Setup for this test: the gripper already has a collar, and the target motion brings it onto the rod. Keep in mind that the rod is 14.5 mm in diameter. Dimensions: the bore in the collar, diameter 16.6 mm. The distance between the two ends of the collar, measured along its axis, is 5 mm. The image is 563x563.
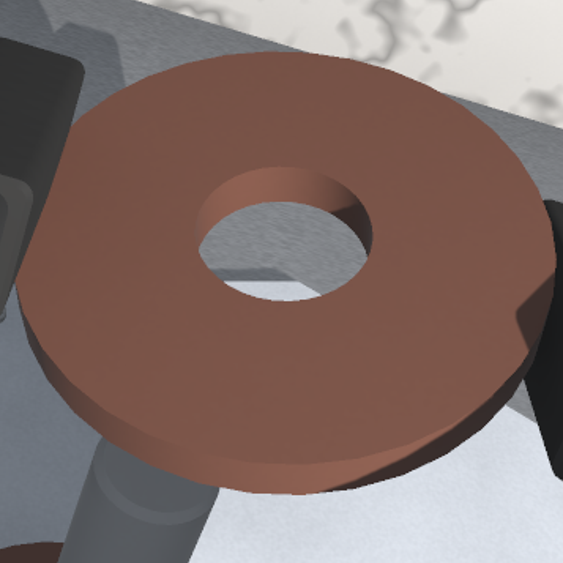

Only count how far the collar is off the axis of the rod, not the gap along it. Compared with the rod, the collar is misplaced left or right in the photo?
Right
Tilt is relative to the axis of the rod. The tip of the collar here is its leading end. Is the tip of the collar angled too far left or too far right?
Too far right
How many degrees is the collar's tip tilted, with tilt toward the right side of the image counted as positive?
13°
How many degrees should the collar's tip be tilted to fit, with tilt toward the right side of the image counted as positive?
-13°
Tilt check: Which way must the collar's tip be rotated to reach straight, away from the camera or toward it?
The tip must be rotated 11° toward the camera.
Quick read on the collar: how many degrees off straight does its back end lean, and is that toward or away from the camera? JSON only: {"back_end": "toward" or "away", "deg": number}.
{"back_end": "toward", "deg": 11}
